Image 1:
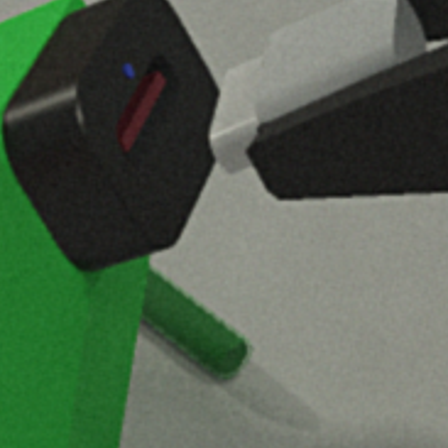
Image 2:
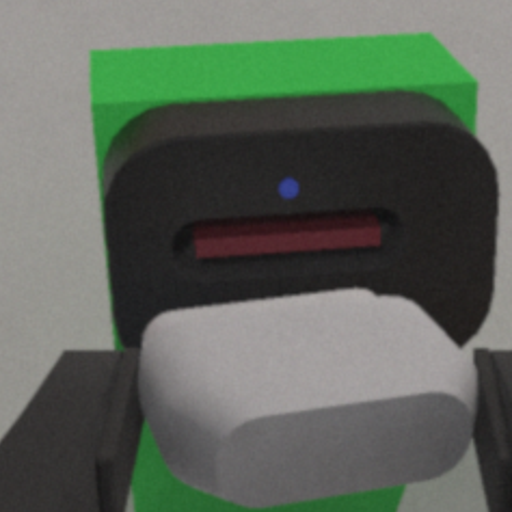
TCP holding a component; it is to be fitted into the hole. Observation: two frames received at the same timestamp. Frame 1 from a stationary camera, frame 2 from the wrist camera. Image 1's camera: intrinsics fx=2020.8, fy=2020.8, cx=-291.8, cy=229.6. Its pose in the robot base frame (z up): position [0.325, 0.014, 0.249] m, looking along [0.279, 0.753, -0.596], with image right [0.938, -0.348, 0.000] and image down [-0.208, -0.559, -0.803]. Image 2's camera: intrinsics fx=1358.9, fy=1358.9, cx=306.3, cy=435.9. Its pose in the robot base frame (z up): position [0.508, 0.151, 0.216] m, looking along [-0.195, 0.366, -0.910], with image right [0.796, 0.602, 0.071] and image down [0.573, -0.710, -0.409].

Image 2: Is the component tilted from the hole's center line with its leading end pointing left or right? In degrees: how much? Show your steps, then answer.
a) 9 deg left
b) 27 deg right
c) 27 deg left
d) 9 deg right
Leading end at [265, 329]
20 mm back along its center line: [325, 418]
If it were straight, that would be at [291, 424]
The difference has a component of 34.1 px right
At about 11.39 px/mm, that's 34.1 / 11.39 = 3.0 mm
Its tail end leans asin(3.0 / 20) = 9° that way, so its leading end points left
Answer: a
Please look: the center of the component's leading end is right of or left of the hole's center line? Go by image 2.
Left
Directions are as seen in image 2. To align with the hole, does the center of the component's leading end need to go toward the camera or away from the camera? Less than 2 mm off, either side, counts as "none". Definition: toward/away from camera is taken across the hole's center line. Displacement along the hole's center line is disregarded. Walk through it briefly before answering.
Image 2: leading end at [265, 329], hole at [290, 245]
Image 1: leading end at [228, 122], hole at [148, 108]
Let g be the gap along the axis, d the offset away from image 2's camera, and s the offset to the right in image 2
s ≈ -5.1 mm
In image 2 it looks 7.0 mm out along the axis: 0.38 g + 0.92 d + 0.04 s = 7.0
In image 1 it looks 9.4 mm out along the axis: 0.9 g + 0.27 d + 0.36 s = 9.4
Solving: g = 11.6 mm, d = 3.1 mm
Answer: Toward
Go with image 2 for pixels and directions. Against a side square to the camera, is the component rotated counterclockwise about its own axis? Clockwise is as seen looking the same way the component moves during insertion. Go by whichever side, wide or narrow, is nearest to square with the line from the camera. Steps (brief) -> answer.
Across its leading end, its midline runs from [143, 345] to [381, 314]
Square to the camera, that would run from [163, 399] to [366, 260]
So it's rolled about 30° clockwise
Answer: No
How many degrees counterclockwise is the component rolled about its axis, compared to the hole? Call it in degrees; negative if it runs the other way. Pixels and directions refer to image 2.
-1
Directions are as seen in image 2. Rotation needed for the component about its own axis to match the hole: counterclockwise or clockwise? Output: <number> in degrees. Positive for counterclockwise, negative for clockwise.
1
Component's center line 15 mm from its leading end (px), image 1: [331, 78]
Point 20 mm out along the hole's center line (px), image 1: [276, 62]
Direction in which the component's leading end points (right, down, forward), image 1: [-0.78, 0.36, 0.52]
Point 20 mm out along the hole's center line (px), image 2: [318, 322]
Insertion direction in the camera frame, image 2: [-0.14, -0.49, 0.86]
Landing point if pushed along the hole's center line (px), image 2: [252, 284]
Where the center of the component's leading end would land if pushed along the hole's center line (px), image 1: [155, 147]
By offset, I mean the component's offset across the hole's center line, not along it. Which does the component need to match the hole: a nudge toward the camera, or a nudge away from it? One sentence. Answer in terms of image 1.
It needs a nudge away from the camera.
